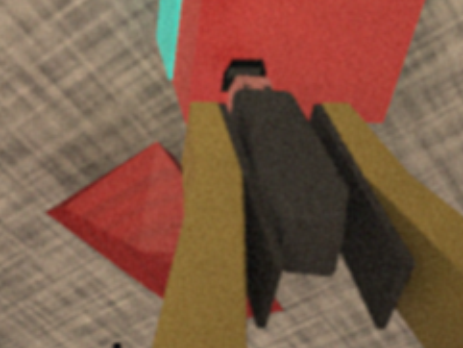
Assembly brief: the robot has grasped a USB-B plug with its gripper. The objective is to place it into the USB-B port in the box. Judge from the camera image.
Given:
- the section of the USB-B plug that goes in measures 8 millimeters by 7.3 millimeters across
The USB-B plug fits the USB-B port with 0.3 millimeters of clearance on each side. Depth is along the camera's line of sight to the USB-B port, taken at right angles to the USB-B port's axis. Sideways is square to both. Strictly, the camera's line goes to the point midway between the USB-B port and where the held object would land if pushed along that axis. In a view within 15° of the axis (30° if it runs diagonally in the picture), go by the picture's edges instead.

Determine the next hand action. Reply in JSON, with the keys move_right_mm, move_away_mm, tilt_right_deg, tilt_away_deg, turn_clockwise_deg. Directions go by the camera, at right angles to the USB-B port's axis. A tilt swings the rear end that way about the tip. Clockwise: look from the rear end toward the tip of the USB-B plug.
{"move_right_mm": 0.6, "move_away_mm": 0.6, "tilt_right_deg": 2, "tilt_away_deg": 16, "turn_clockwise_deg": 0}
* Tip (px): (250, 94)
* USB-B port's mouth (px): (244, 75)
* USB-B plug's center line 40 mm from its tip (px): (294, 206)

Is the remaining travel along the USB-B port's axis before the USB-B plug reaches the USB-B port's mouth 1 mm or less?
No
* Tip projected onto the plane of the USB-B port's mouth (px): (240, 74)
